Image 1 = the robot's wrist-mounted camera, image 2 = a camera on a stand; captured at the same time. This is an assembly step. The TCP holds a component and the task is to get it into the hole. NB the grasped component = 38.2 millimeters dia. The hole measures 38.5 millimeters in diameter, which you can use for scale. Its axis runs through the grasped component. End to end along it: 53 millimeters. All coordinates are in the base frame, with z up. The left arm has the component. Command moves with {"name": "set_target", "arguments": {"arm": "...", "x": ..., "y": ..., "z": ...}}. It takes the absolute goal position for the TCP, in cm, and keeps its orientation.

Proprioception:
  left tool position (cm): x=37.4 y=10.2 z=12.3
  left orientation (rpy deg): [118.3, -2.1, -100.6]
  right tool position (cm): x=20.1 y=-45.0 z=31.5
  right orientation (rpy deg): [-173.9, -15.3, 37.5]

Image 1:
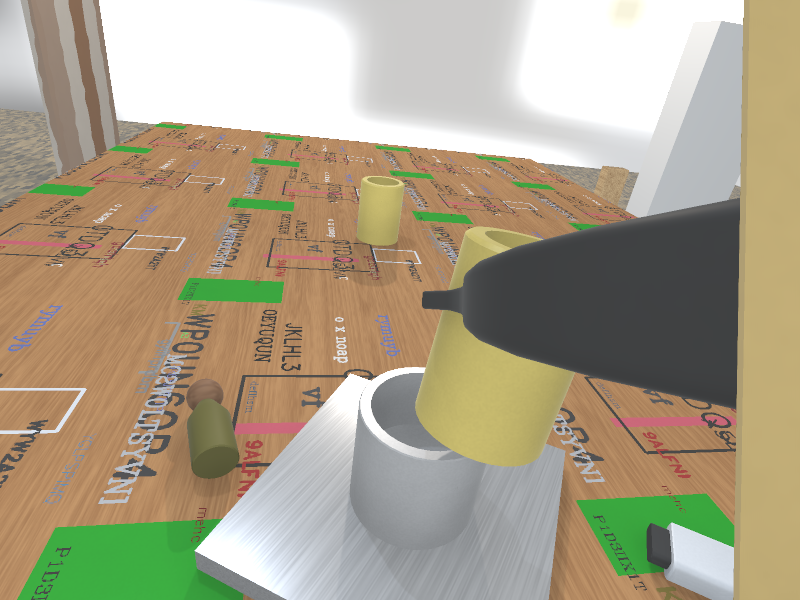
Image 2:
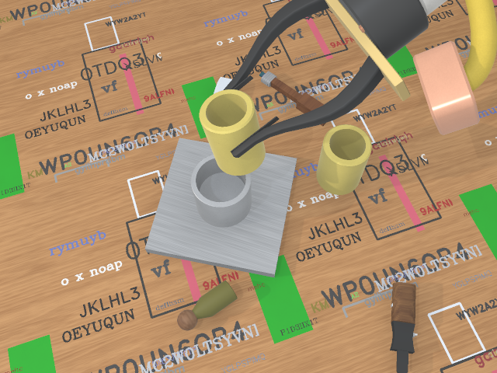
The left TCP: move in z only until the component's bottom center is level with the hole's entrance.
{"name": "set_target", "arguments": {"arm": "left", "x": 37.4, "y": 10.2, "z": 11.1}}
